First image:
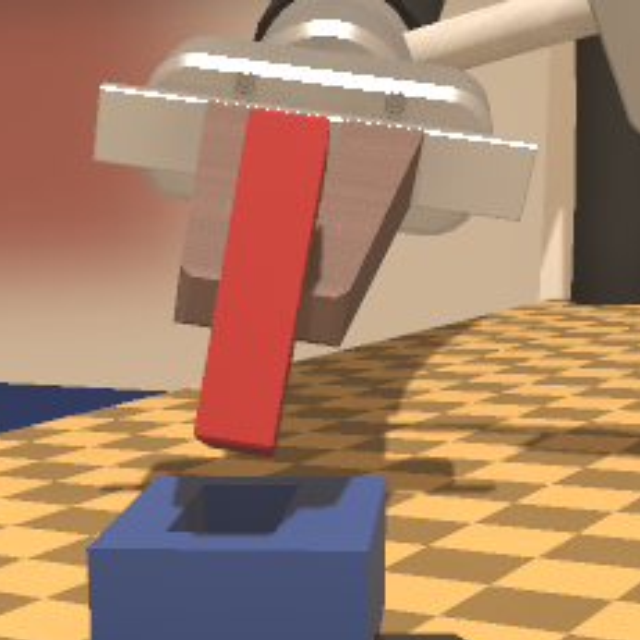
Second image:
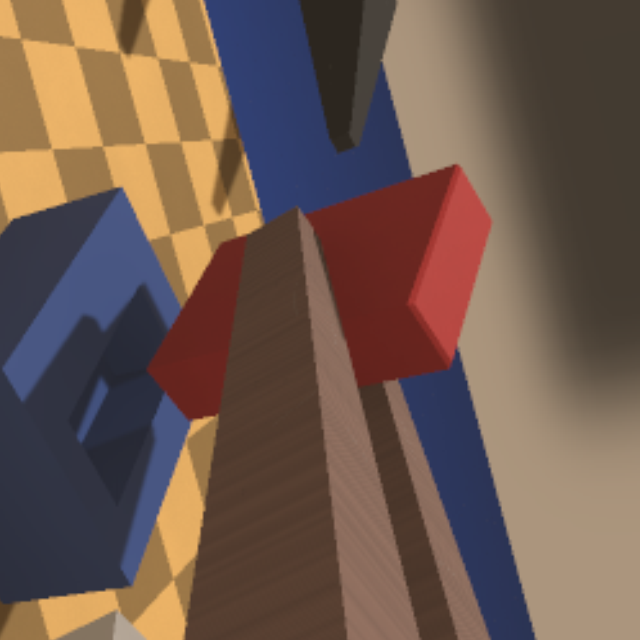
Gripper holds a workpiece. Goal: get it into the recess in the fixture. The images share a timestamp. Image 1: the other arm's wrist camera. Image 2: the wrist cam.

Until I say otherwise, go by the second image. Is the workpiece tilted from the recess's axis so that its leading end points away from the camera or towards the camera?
Away
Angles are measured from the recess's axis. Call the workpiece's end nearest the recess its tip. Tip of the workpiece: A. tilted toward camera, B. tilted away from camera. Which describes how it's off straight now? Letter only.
B
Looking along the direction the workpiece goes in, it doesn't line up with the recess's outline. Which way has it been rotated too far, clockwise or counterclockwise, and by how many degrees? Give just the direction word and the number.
counterclockwise 5
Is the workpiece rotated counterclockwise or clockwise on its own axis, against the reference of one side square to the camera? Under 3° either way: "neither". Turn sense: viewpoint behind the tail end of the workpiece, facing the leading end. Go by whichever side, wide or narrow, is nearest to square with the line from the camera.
Counterclockwise
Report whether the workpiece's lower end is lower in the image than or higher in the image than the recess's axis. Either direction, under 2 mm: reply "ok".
Higher
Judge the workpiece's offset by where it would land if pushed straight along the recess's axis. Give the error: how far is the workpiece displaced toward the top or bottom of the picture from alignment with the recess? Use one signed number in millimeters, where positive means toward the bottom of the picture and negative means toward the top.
-7.4 mm
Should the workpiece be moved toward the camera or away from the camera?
toward the camera
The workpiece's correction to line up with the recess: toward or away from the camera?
Toward
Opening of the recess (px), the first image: (236,506)
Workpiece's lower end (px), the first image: (236,448)
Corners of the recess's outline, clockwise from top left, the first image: (203,484), (300,484), (275,533), (165,532)
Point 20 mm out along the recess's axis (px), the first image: (234,392)
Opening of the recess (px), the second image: (128,387)
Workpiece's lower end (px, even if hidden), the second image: (202,327)
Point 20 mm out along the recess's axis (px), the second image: (232,365)
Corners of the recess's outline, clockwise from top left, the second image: (138,284), (177,361), (117,506), (67,420)
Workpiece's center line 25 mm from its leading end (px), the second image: (316,297)
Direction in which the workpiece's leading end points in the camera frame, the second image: [-0.76, 0.24, 0.60]
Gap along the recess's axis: 0.0123 m
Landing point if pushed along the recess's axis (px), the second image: (142,342)
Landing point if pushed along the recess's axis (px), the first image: (237,521)
